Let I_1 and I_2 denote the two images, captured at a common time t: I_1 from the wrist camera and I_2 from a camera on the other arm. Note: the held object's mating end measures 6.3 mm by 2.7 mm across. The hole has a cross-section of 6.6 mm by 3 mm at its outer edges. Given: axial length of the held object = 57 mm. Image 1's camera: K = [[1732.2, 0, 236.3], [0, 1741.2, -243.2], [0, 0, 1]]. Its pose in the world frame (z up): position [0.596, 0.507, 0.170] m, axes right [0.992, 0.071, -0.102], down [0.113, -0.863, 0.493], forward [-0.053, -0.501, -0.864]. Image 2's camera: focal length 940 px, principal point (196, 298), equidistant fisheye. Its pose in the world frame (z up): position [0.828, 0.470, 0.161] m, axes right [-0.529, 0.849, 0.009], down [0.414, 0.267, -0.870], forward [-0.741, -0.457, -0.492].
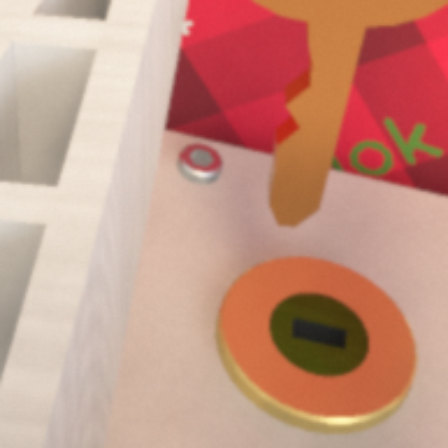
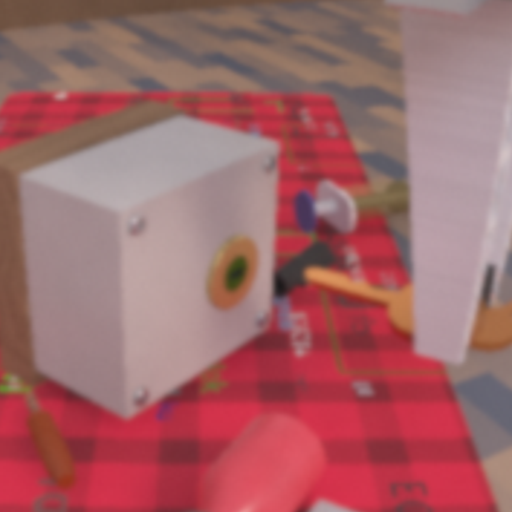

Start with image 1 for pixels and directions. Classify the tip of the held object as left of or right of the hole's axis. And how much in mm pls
7.8 mm left

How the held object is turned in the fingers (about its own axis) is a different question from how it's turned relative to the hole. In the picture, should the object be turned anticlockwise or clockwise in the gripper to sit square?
clockwise

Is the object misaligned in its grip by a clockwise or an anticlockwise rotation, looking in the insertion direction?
Anticlockwise

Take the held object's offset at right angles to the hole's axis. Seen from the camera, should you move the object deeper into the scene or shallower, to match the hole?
Deeper

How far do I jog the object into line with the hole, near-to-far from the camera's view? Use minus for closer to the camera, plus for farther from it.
+5.0 mm

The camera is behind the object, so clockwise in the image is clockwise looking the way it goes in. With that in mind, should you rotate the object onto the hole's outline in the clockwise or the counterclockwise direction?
Rotate it in the clockwise direction.

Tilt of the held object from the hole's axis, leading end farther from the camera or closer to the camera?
Farther

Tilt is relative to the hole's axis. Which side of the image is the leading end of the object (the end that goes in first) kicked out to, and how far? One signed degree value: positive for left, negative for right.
-3°

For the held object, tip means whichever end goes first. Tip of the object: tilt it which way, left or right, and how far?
3° to the left
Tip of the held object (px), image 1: (285, 217)
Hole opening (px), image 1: (319, 333)
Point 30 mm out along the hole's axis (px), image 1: (382, 150)
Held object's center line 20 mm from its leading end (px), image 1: (317, 85)
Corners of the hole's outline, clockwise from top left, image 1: (293, 317), (346, 330), (345, 349), (291, 337)
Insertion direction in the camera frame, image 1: [-0.21, 0.84, 0.50]
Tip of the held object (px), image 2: (307, 274)
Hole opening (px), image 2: (236, 273)
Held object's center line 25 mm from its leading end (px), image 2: (380, 296)
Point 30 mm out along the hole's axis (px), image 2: (316, 305)
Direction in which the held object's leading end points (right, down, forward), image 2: [-0.80, -0.27, 0.53]
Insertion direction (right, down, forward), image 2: [-0.77, -0.32, 0.56]
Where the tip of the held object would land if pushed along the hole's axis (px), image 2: (253, 254)
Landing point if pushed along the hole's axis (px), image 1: (246, 340)

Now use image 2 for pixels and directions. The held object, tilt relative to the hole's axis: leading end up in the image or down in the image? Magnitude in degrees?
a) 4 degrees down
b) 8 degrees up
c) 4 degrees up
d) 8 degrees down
a

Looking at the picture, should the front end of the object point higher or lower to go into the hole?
higher
